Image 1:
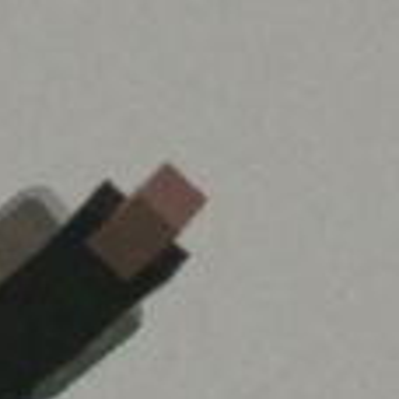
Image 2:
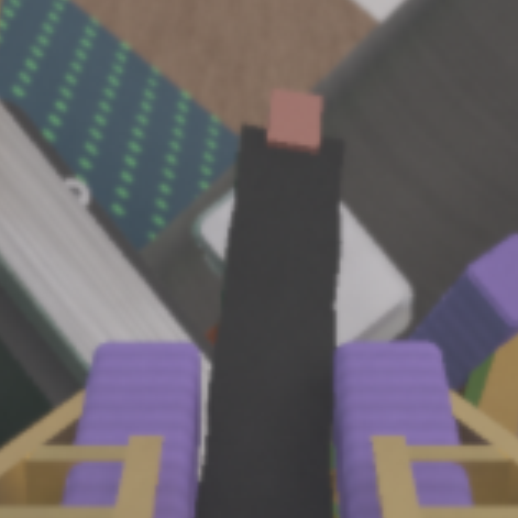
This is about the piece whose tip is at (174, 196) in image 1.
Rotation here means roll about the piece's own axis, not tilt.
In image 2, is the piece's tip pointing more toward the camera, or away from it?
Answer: Away
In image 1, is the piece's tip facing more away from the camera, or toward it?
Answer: Toward
